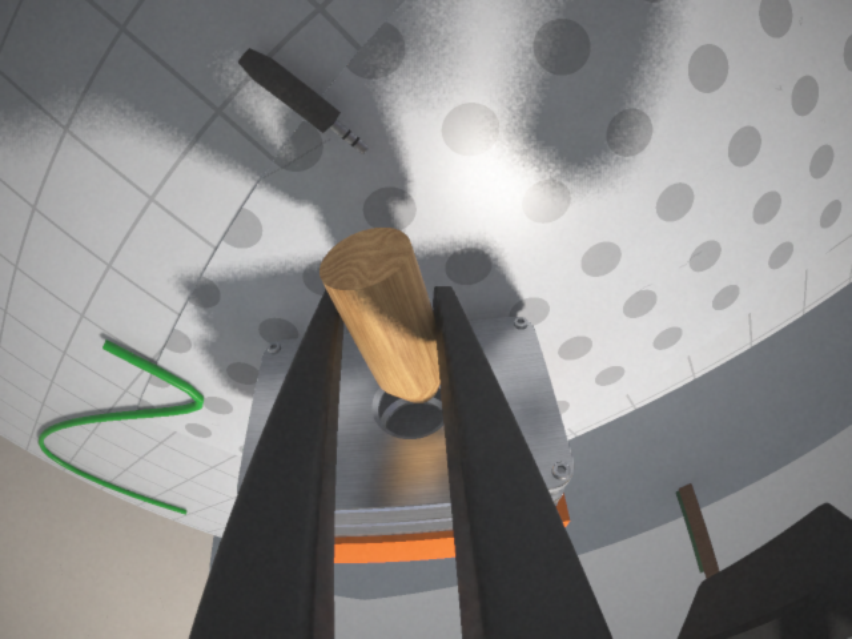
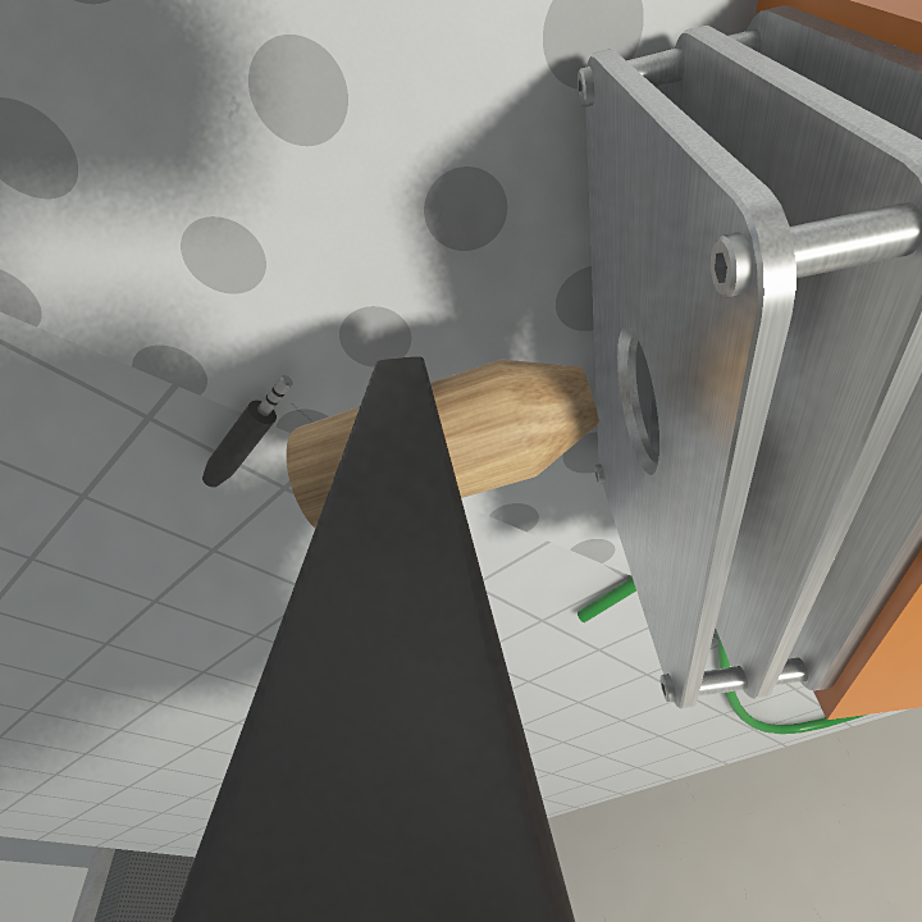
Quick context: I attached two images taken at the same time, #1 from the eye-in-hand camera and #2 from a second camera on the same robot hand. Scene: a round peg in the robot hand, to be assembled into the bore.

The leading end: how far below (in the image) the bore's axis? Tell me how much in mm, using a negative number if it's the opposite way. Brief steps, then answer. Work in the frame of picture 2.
Leading end at [590, 395], bore at [636, 401]
Gap along the axis ≈ 8.9 mm
Pushed straight in, it lands at [637, 386]
Its miss has a component of 14.7 px toward the top of the picture
Scale that way ≈ 5.17 px/mm
Offset = 14.7 / 5.17 = 2.8 mm
Answer: -2.8

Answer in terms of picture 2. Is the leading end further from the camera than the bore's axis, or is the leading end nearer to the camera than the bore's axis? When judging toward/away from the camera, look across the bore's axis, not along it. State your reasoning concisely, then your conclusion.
Picture 2: leading end at [590, 395], bore at [636, 401]
Picture 1: leading end at [421, 389], bore at [412, 403]
Let g be the gap along the axis, d the offset away from picture 2's camera, and s the offset downward in picture 2
s ≈ -2.9 mm
In picture 2 it looks 8.1 mm out along the axis: 0.98 g + 0.21 d = 8.1
In picture 1 it looks 4.1 mm across the axis (right is positive): -0.59 d - 0.81 s = 4.1
Solving: g = 8.9 mm, d = -3.0 mm
Answer: nearer

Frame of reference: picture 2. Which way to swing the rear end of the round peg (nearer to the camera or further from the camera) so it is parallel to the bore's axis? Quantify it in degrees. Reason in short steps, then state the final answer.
If it were straight, the round peg would be seen about 82° from end-on
It's seen about 88° from end-on
Its rear end leans 88 - 82 = 6° further from the camera, so its leading end points nearer to the camera
Answer: nearer, 6°

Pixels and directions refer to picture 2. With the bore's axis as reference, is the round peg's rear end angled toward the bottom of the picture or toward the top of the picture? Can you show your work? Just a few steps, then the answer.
Leading end at [590, 395]
50 mm back along its center line: [356, 468]
If it were straight, that would be at [341, 443]
The difference has a component of 28.2 px toward the bottom of the picture
At about 4.87 px/mm, that's 28.2 / 4.87 = 5.8 mm
Its rear end leans asin(5.8 / 50) = 7° that way, so its leading end points toward the top of the picture
Answer: down
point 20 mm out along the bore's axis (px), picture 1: [405, 370]
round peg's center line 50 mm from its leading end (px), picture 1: [375, 283]
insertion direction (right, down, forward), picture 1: [0.08, 0.69, 0.72]
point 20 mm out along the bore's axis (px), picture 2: [535, 420]
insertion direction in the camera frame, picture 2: [0.98, -0.18, -0.10]
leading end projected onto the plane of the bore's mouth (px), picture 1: [423, 403]
